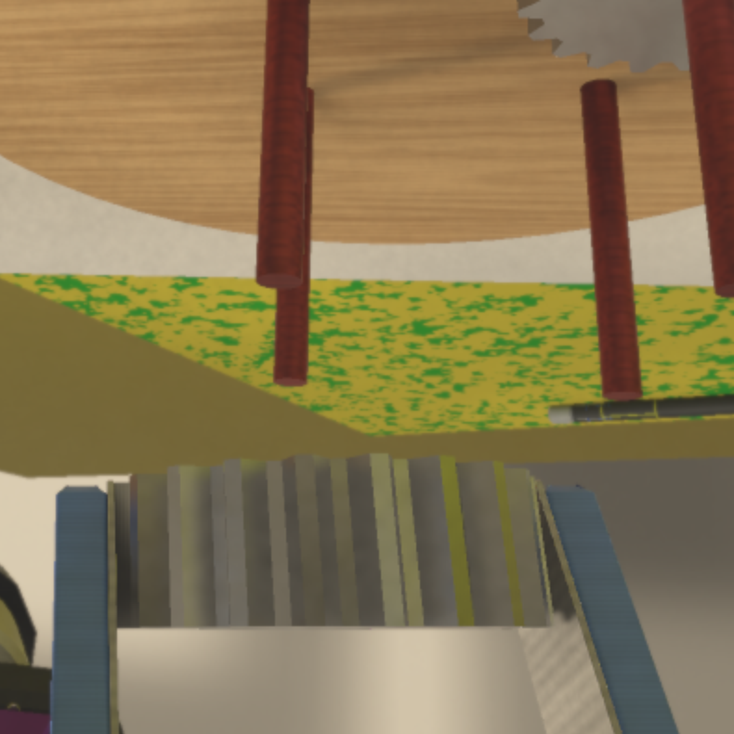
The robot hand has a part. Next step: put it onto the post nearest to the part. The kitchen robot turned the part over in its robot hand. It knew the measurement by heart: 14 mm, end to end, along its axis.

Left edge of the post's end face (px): (255,281)
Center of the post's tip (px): (278,281)
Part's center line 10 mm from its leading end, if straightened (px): (312,589)
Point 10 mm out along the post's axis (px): (276,365)

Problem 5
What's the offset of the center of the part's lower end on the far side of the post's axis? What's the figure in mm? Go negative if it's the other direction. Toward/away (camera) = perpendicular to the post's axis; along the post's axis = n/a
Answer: -6.8

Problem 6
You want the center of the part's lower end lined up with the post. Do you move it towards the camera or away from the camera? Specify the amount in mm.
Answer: Away, 6.8 mm
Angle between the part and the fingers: 21°
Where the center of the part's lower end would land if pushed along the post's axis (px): (319,262)
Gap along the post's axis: 24.4 mm

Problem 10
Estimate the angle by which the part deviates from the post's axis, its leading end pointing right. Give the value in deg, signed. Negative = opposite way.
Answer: -5

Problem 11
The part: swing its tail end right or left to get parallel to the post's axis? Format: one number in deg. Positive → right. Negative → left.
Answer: -5
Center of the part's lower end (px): (314,487)
